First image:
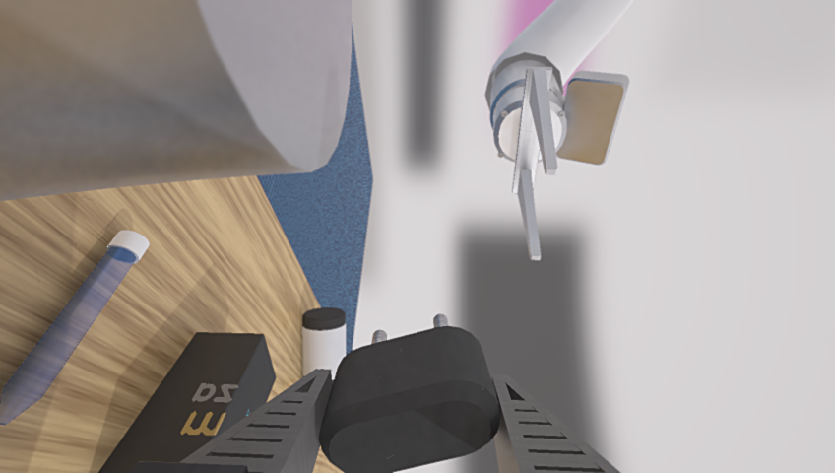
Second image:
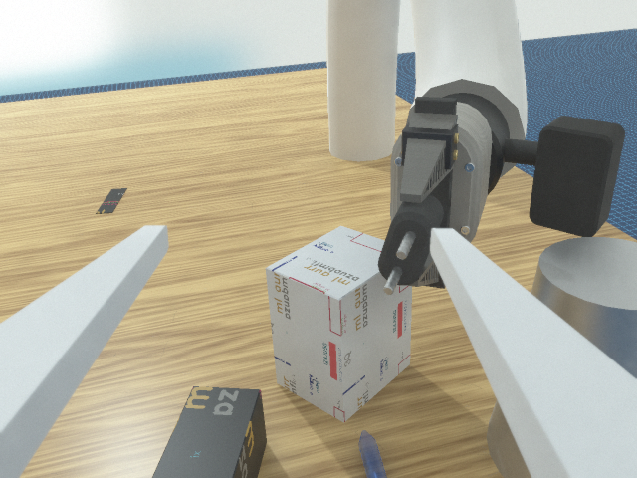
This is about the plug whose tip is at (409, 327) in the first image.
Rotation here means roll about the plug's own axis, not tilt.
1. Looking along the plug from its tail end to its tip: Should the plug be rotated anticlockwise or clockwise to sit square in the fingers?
clockwise
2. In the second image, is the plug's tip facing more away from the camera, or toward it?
toward
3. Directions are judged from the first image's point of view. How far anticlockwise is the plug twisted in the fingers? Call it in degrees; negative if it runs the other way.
+17
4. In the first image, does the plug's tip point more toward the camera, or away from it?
away
